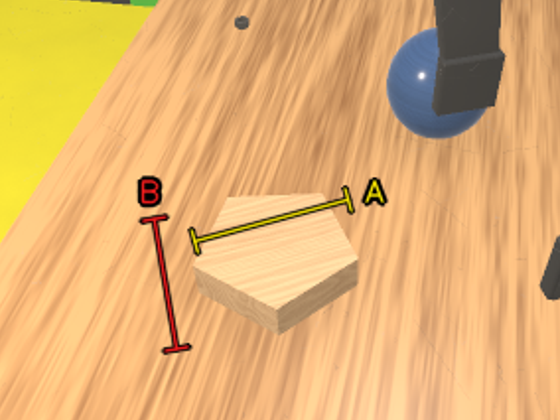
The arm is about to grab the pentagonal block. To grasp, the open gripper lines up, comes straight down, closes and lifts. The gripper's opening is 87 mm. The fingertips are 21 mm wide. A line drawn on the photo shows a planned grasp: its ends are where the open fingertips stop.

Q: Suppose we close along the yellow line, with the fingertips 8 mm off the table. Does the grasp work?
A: Yes
